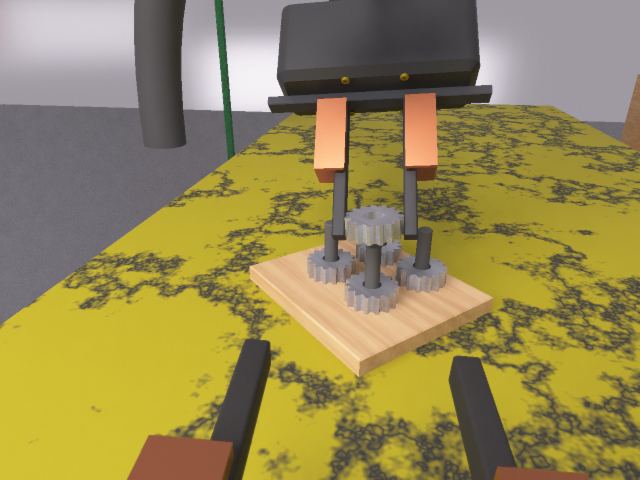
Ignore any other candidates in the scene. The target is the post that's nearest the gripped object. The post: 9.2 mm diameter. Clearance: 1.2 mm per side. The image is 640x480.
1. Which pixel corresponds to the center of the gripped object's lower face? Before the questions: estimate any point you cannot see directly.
[374, 233]

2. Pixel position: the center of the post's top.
[373, 245]

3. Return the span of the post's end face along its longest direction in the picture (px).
14

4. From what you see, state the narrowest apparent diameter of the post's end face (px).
6

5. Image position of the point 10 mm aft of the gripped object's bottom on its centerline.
[373, 217]

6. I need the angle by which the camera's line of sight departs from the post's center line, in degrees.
65

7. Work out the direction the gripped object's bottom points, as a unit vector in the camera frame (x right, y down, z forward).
[0.07, 0.91, 0.42]

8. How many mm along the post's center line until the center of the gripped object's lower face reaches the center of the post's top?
8.9 mm

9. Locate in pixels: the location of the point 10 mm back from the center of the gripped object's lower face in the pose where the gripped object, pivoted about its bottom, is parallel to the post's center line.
[375, 217]

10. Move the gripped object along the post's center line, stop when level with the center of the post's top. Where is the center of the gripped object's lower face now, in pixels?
[373, 247]

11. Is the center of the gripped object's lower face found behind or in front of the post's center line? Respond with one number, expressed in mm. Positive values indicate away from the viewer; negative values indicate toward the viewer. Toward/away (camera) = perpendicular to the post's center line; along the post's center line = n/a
-3.3

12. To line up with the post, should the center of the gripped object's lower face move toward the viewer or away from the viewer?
away
